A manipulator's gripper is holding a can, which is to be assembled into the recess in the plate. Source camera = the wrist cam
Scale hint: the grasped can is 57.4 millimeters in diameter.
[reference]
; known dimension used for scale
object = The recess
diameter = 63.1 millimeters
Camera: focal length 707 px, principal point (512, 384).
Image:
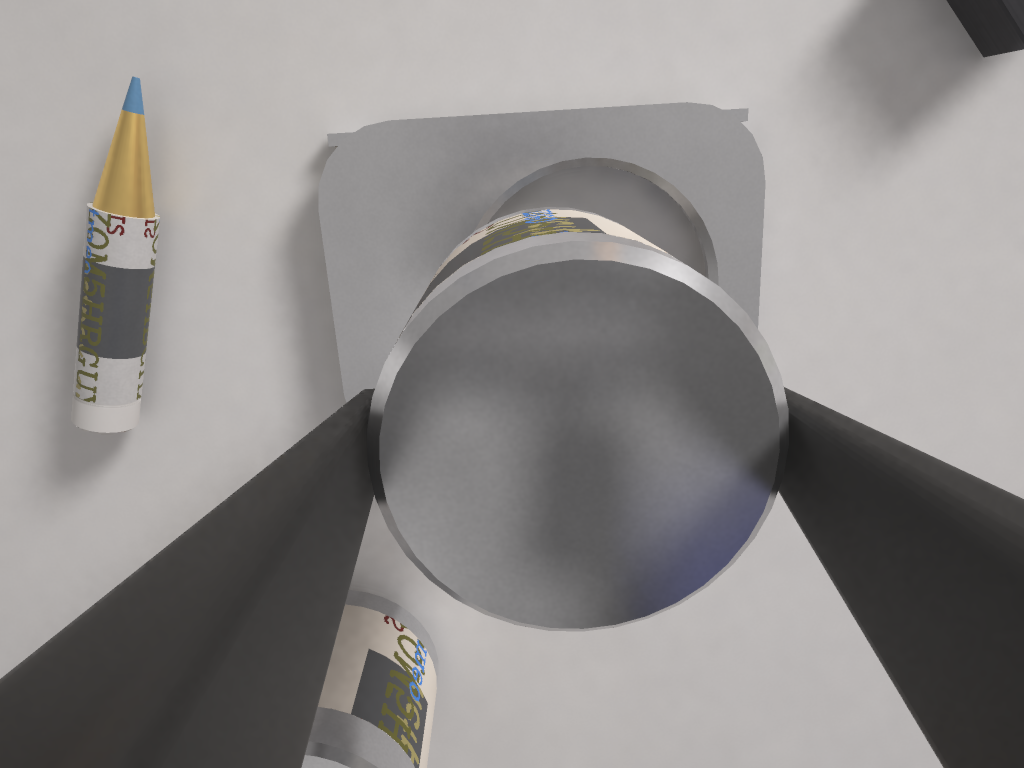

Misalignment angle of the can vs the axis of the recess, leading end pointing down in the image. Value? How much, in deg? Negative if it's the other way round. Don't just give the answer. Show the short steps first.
Leading end at (550, 341)
50 mm back along its center line: (570, 425)
If it were straight, that would be at (570, 425)
The difference has a component of 0.0 px up in the image
At about 6.19 px/mm, that's 0.0 / 6.19 = 0.0 mm
Its rear end leans asin(0.0 / 50) = 0° that way
So: 0

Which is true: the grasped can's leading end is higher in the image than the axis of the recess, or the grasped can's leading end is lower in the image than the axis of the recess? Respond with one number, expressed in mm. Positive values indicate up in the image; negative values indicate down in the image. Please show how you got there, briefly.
Leading end at (550, 341), recess at (589, 293)
Gap along the axis ≈ 31.9 mm
Pushed straight in, it lands at (542, 310)
Its miss has a component of 17.1 px down in the image
Scale that way ≈ 3.8 px/mm
Offset = 17.1 / 3.8 = 4.5 mm
So: -4.5
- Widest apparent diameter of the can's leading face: 245 px
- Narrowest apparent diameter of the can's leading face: 235 px
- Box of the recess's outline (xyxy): [467, 166, 710, 407]
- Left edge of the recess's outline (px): (467, 293)
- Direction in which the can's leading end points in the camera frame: [-0.01, -0.31, 0.95]
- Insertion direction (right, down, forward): [-0.01, -0.31, 0.95]
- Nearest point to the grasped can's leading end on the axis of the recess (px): (605, 321)
